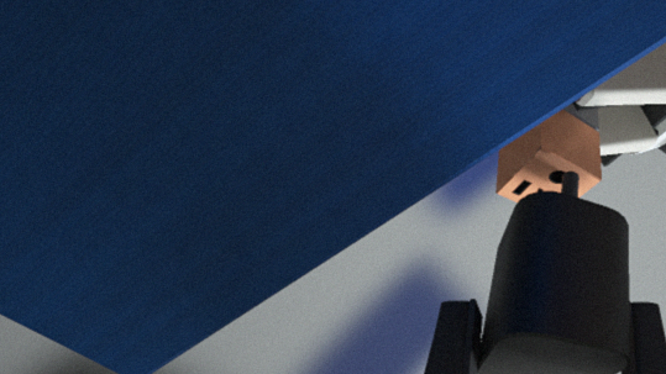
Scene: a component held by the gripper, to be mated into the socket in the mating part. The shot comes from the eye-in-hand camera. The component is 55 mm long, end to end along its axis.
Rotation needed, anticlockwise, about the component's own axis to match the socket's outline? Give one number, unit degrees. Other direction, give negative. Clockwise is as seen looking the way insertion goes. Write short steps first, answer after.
Across its tip, its midline runs from x=540, y=182 to x=585, y=196
Matched to the socket, that would run from x=544, y=177 to x=581, y=200
So it's rolled about 17° anticlockwise
=> -17
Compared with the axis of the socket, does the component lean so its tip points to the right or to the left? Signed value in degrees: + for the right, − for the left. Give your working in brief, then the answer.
Tip at x=563, y=189
50 mm back along its center line: x=549, y=348
If it were straight, that would be at x=564, y=353
The difference has a component of 15.5 px to the left
At about 4.17 px/mm, that's 15.5 / 4.17 = 3.7 mm
Its back end leans asin(3.7 / 50) = 4° that way, so its tip points to the right
=> 4
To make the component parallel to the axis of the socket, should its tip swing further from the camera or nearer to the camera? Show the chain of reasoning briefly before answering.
Tip at x=563, y=189
50 mm back along its center line: x=549, y=348
If it were straight, that would be at x=564, y=353
The difference has a component of 4.4 px nearer to the camera
At about 1.22 px/mm, that's 4.4 / 1.22 = 3.6 mm
Its back end leans asin(3.6 / 50) = 4° that way, so its tip points further from the camera
=> nearer
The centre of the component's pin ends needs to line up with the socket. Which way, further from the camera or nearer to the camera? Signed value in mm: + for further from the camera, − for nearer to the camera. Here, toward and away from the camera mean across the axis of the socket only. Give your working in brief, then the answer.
Tip at x=563, y=189, socket at x=547, y=187
Gap along the axis ≈ 5.9 mm
Pushed straight in, it lands at x=563, y=173
Its miss has a component of 13.8 px nearer to the camera
Scale that way ≈ 2.19 px/mm
Offset = 13.8 / 2.19 = 6.3 mm
=> 6.3
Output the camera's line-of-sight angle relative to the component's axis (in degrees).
47 degrees
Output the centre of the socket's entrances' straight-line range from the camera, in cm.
13.3 cm
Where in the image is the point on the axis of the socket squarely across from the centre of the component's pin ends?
x=547, y=202
